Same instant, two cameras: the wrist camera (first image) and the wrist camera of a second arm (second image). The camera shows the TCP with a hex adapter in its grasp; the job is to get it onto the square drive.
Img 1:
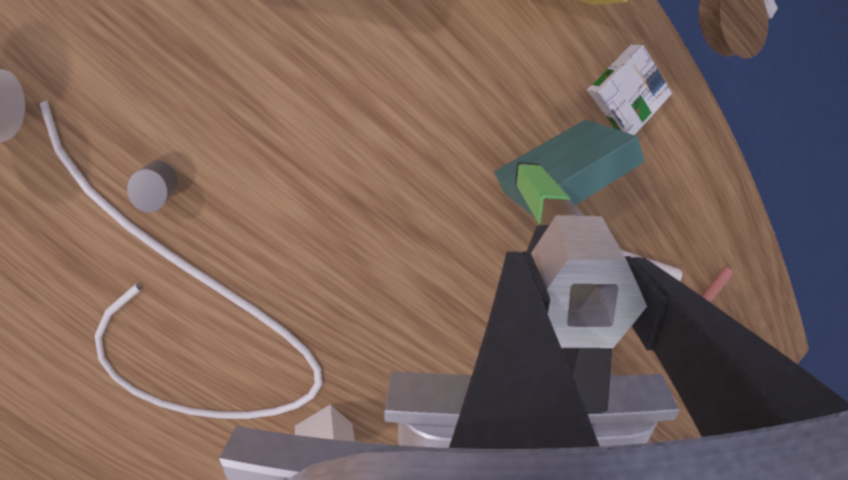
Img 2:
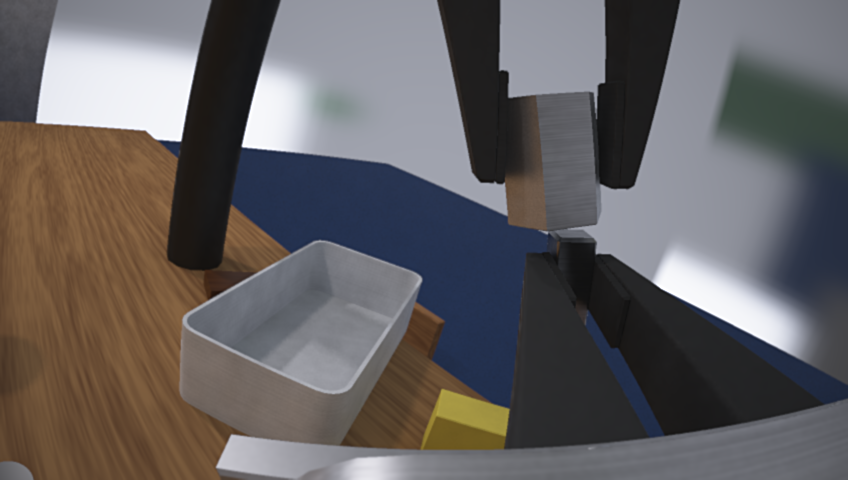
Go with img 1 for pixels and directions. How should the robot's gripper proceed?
Swing the hex adapter's tail end 8 degrees to the right, pivoting on its leading end. Turn it 5 degrees clockwise, as seen from its tail end. Move the hex adapter 3.6 mm to the right and 1.8 mm toward the bottom of the picture. Then slide it straight on.
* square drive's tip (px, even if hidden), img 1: (585, 255)
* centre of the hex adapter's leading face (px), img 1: (576, 253)
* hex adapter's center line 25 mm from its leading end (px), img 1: (590, 298)
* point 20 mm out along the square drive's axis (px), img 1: (608, 289)
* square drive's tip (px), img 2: (572, 233)
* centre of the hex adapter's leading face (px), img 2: (556, 218)
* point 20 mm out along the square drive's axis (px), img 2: (579, 146)
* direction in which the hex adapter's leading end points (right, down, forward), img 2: [0.12, 0.96, 0.26]
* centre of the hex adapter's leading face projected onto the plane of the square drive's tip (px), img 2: (555, 231)
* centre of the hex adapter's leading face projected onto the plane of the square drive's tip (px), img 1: (573, 248)

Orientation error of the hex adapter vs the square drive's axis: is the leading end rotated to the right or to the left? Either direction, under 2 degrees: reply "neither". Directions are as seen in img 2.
right

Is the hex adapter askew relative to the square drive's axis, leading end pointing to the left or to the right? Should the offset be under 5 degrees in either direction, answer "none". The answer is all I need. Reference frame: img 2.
right

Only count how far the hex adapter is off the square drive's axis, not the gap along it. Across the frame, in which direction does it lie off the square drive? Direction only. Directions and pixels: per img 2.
left

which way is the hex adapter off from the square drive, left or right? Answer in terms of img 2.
left
